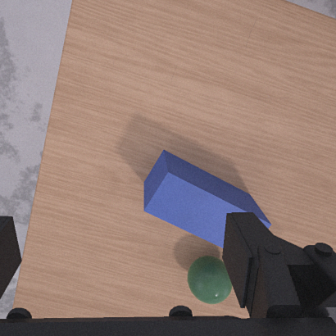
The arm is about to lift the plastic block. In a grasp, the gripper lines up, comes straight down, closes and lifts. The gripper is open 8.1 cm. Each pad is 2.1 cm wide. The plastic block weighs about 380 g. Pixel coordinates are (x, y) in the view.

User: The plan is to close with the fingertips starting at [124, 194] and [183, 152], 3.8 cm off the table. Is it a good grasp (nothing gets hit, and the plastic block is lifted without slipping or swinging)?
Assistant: No.
